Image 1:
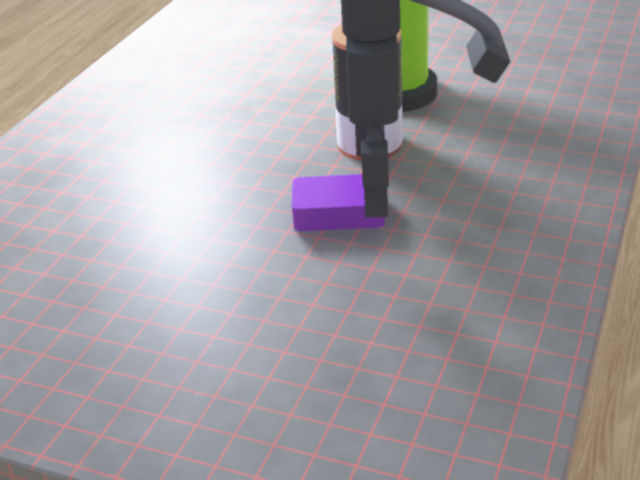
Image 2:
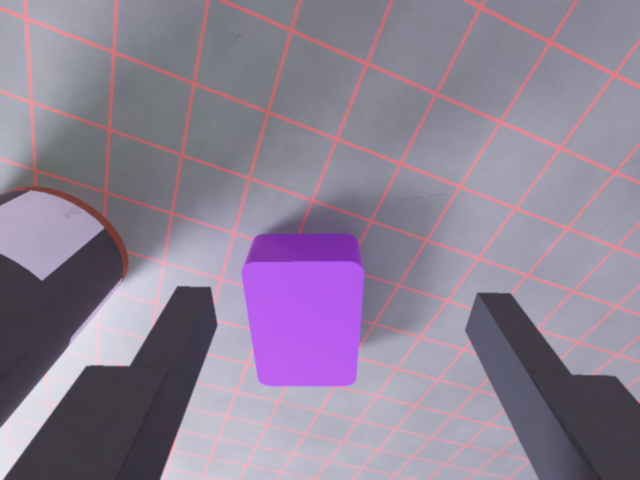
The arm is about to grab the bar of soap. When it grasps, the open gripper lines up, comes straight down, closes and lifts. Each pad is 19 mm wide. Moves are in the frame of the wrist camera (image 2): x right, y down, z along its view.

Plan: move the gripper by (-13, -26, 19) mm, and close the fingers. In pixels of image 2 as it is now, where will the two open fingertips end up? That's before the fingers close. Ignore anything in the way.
(199, 237) and (420, 242)

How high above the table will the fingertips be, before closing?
15 mm

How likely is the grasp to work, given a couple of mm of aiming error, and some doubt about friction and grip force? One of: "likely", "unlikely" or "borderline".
borderline
